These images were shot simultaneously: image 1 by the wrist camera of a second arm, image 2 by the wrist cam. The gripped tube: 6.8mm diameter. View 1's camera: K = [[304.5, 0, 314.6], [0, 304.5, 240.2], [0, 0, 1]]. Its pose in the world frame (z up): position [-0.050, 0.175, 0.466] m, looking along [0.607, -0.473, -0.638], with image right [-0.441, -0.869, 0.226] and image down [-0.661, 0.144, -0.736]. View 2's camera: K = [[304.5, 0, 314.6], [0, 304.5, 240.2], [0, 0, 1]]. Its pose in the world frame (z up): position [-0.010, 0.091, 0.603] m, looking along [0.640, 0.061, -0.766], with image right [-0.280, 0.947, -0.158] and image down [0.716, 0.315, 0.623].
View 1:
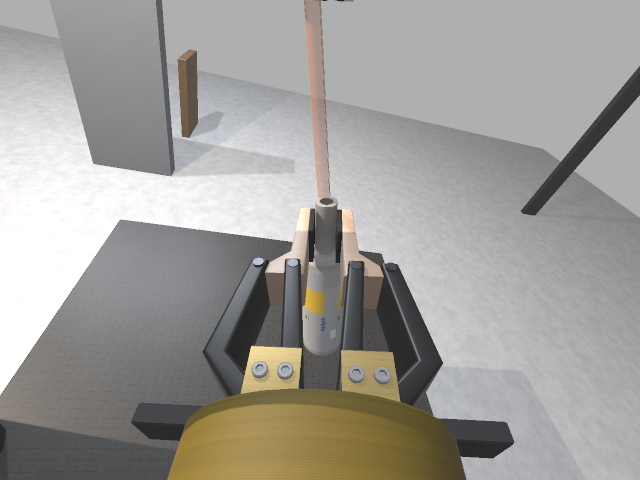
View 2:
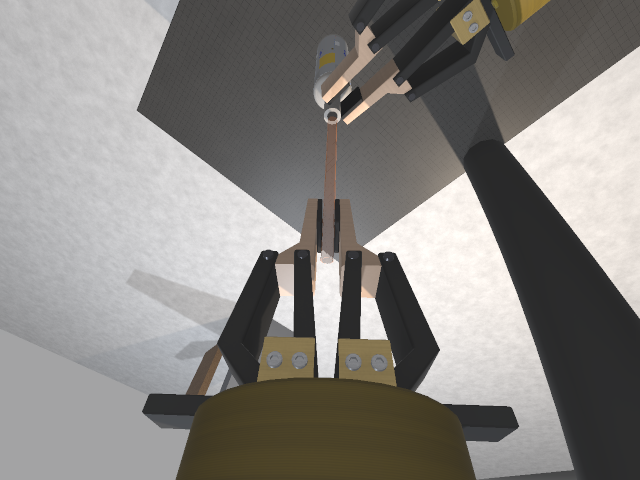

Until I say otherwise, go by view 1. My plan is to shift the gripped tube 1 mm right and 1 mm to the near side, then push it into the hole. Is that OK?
No. Swing the gripped tube's rear end 5° right and 6° to the near side, pivoting on its tip. Then make that move, and slide it straight in.
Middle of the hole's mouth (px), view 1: (326, 201)
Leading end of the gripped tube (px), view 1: (324, 196)
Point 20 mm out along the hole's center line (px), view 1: (327, 166)
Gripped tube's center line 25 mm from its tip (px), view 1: (321, 149)
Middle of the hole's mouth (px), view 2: (332, 116)
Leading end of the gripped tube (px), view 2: (332, 120)
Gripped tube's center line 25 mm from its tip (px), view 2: (331, 144)
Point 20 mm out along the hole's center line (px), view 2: (332, 131)
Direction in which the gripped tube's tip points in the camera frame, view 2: [0.06, -0.85, 0.53]
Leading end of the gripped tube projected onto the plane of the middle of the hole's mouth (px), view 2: (332, 118)
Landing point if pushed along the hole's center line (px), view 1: (324, 200)
